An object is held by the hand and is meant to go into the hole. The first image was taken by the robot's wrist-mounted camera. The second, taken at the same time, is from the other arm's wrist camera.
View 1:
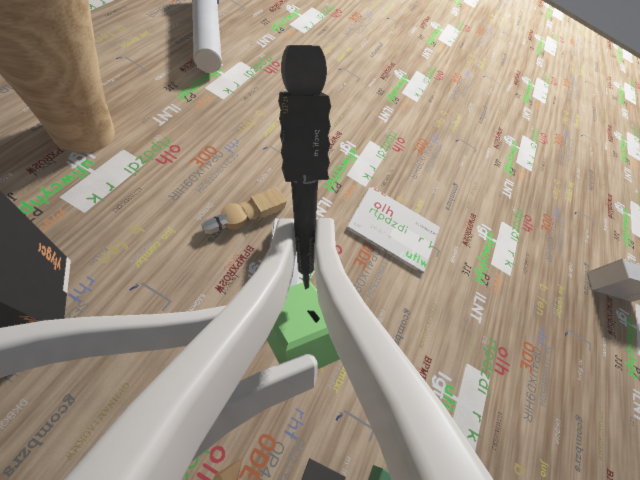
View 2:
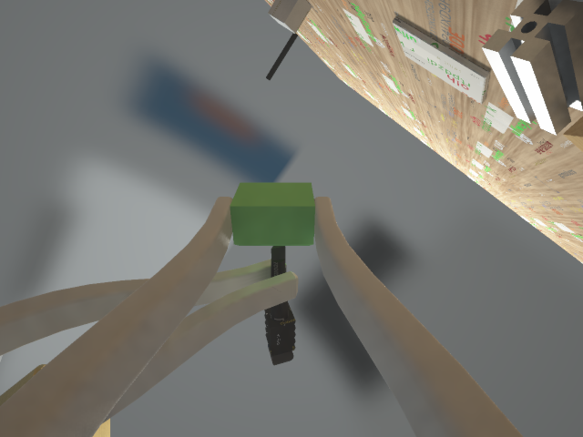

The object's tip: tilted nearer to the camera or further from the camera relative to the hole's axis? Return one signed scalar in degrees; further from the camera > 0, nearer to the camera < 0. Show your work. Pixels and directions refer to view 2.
Tip at (277, 246)
50 mm back along its center line: (280, 332)
If it were straight, that would be at (280, 333)
The difference has a component of 1.6 px further from the camera
At about 1.66 px/mm, that's 1.6 / 1.66 = 1.0 mm
Its back end leans asin(1.0 / 50) = 1° that way, so its tip points nearer to the camera
Answer: -1

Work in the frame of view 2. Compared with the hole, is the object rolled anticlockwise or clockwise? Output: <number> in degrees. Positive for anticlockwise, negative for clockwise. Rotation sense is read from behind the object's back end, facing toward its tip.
-17
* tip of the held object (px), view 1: (306, 284)
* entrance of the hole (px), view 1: (314, 315)
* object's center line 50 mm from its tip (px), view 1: (303, 130)
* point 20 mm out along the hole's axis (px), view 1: (312, 266)
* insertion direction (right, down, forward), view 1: [0.01, 0.87, 0.50]
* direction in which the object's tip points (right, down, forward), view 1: [-0.01, 0.87, 0.49]
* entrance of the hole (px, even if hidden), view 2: (260, 228)
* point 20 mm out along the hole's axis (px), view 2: (263, 269)
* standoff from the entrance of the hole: 8.6 mm
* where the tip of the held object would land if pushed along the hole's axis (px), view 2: (277, 227)
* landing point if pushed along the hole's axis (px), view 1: (306, 304)

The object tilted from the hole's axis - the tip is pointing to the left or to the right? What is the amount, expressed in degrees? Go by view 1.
left, 1°

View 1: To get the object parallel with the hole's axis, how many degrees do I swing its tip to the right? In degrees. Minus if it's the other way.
1
